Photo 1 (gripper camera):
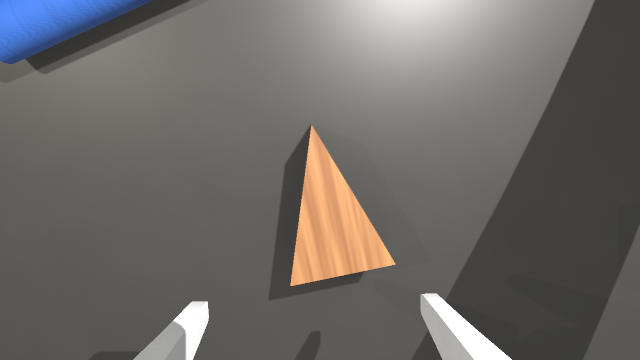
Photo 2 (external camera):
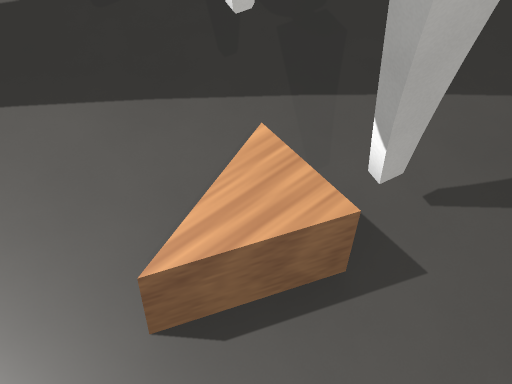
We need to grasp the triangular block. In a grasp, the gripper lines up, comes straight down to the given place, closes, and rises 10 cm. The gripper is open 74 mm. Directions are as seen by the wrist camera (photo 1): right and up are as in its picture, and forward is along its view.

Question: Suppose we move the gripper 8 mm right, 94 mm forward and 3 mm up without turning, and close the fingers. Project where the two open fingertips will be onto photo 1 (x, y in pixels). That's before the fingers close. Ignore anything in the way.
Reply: [267, 251] and [391, 247]

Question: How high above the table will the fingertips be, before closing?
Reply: 15 mm

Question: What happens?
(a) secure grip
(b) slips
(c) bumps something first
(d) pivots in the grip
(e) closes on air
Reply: a
